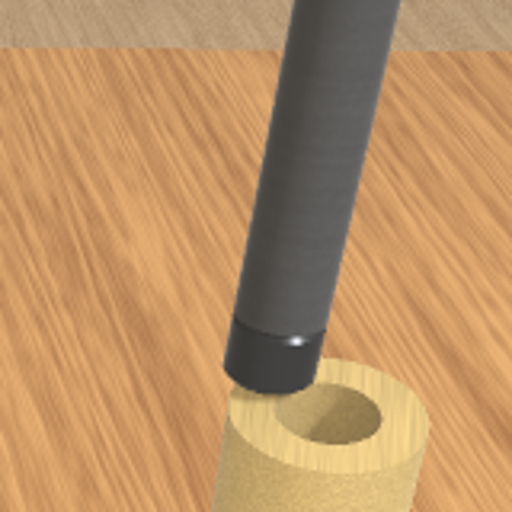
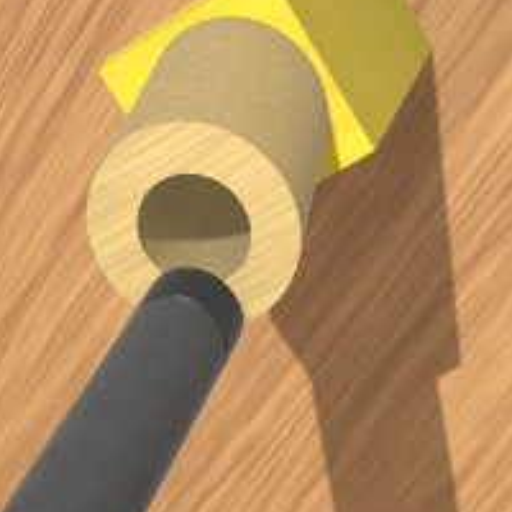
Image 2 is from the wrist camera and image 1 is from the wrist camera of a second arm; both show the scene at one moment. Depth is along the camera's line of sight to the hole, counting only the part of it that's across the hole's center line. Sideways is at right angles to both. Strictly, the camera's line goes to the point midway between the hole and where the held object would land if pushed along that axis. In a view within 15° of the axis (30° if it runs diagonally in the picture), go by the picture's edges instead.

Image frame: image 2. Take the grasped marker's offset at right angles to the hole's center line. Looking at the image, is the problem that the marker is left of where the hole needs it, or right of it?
It's right of it.
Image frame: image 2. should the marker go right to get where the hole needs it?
no
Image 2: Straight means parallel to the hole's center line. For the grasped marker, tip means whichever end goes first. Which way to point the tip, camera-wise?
Away from the camera.
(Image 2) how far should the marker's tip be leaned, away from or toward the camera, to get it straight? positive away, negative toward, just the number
+5°
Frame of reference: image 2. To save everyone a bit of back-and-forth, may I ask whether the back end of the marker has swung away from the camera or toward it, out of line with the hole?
Away
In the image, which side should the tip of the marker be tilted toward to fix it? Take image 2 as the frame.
Left
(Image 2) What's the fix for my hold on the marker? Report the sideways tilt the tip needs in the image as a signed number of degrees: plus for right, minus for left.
-6°
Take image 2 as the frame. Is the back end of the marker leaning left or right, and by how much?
Left, 6°
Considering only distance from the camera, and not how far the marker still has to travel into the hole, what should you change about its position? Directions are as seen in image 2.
Move it closer to the camera
